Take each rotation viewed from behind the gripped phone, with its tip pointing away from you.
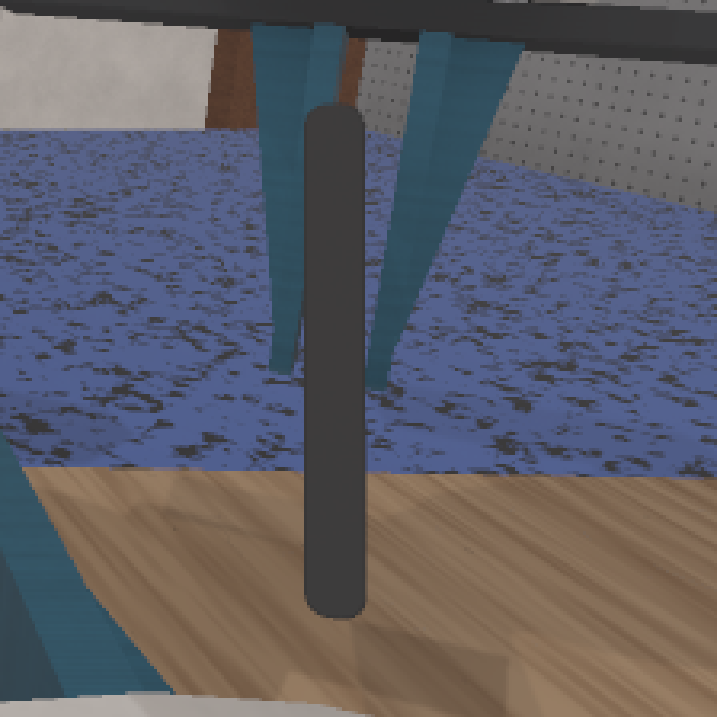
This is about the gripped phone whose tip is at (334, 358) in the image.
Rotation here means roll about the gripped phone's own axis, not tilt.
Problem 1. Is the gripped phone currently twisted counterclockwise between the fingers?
No

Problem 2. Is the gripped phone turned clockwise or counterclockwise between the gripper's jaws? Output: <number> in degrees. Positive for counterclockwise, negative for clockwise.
-8
